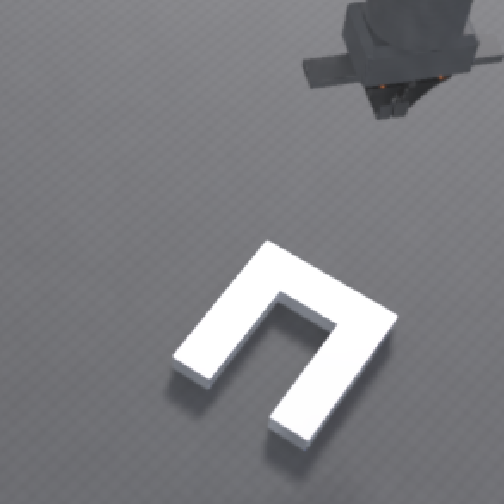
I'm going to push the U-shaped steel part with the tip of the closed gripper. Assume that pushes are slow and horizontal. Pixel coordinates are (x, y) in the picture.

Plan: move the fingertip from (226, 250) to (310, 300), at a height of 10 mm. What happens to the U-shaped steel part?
It slides, and turns clockwise by about 30° (seen from above).
